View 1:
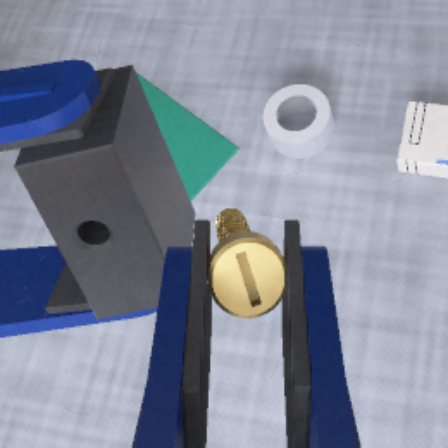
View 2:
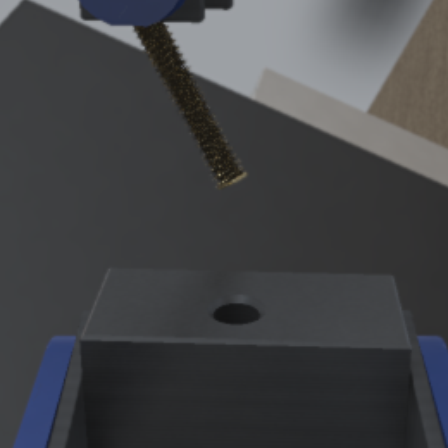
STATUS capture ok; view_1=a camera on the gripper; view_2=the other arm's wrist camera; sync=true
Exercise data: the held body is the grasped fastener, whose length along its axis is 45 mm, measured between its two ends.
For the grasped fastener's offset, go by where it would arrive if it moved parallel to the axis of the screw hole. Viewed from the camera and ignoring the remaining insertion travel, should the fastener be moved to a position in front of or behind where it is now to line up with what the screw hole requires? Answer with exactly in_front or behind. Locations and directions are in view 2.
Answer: in_front

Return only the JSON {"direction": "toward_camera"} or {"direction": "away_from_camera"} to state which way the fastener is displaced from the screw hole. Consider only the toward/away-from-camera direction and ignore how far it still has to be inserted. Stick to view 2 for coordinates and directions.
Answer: {"direction": "away_from_camera"}

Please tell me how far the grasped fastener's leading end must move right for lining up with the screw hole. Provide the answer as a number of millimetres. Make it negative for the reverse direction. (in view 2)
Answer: 0.6

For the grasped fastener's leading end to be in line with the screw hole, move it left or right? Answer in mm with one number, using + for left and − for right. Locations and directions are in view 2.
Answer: -0.6

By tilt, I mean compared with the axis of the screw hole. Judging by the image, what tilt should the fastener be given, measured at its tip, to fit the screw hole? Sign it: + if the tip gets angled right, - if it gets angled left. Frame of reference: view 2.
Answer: -28°

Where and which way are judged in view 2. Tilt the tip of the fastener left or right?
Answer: Left

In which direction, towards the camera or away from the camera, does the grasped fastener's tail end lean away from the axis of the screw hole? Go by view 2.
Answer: Away

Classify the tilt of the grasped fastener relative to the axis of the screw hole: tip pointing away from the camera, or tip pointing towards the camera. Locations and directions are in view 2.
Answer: Towards
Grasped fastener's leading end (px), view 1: (230, 223)
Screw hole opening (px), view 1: (92, 236)
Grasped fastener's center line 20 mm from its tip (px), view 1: (237, 243)
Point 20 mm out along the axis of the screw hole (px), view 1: (74, 311)
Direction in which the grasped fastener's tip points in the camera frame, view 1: [-0.09, 0.02, 1.00]
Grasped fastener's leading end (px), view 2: (233, 182)
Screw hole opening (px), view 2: (236, 309)
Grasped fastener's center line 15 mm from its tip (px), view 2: (191, 105)
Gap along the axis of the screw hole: 7.3 mm
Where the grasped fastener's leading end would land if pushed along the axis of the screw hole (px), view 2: (233, 221)
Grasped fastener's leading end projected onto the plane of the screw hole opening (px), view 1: (231, 197)
